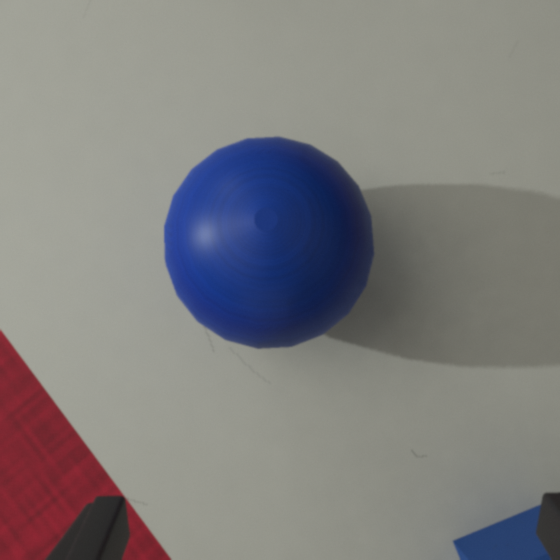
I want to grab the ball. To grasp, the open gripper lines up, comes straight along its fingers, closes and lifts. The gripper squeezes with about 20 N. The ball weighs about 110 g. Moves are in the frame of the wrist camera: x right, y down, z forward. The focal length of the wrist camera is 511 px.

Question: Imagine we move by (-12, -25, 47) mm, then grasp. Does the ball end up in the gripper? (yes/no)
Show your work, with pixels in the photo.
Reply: Open fingertips: (133, 356) and (415, 354)
Their height above the table: 57 mm
Way in: clear.
Between the pads: nothing. They close 7 mm short of it.
Answer: no

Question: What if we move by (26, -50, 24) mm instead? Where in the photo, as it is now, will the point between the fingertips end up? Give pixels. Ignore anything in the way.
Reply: (425, 271)

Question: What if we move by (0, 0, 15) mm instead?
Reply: (326, 484)

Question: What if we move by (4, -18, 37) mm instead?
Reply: (332, 387)

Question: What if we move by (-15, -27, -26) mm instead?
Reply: (255, 418)

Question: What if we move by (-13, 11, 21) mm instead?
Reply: (271, 520)

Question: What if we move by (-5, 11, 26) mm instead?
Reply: (304, 509)
